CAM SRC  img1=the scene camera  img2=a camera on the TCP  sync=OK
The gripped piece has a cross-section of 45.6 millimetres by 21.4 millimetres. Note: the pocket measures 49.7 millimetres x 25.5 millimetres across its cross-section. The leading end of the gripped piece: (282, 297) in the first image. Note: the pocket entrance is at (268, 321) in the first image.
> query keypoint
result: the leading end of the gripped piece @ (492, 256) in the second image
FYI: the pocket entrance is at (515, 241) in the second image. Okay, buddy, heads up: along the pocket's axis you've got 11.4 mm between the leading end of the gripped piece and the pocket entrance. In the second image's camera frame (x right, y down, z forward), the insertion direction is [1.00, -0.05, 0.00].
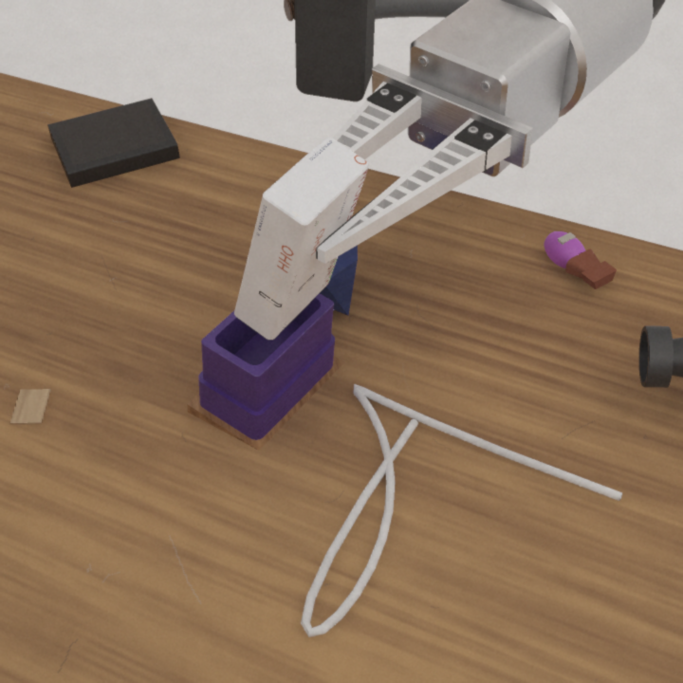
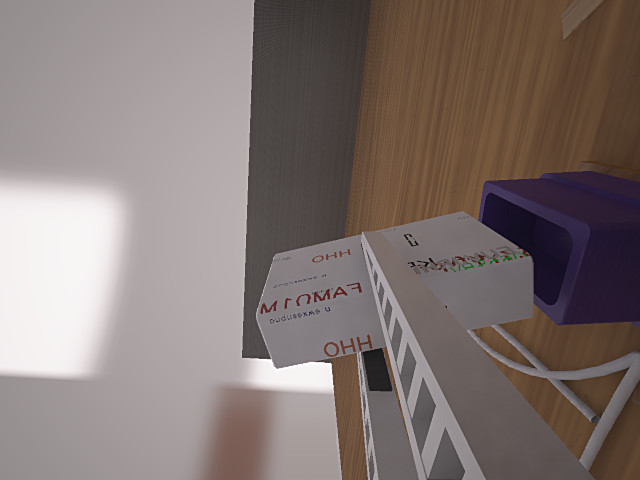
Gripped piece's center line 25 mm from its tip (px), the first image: (292, 263)
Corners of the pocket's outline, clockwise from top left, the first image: (210, 340), (280, 277), (324, 303), (256, 368)
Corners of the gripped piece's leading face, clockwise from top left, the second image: (463, 211), (533, 256), (533, 317), (466, 255)
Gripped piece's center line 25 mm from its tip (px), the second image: (421, 271)
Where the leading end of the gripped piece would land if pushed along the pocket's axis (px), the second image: (525, 254)
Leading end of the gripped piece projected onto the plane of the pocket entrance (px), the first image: (281, 314)
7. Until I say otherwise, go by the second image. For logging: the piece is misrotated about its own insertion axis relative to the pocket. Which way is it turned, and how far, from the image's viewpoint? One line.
counterclockwise 2 degrees
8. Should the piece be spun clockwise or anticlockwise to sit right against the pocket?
clockwise
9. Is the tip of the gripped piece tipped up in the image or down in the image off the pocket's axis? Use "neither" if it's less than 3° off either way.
Up
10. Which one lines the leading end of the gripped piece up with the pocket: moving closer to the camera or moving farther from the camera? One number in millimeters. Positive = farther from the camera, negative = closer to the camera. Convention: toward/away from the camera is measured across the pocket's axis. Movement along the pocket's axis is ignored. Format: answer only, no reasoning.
5
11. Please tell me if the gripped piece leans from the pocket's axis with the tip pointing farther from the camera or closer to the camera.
Closer
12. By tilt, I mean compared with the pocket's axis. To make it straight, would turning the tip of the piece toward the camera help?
No
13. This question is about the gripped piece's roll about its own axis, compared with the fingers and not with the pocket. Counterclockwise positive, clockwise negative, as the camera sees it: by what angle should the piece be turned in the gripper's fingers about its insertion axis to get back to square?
-5°
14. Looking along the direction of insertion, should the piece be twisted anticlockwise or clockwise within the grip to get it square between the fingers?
clockwise
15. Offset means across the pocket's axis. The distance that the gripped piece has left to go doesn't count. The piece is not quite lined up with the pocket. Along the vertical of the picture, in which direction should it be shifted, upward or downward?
Upward
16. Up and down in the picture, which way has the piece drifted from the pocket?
Down
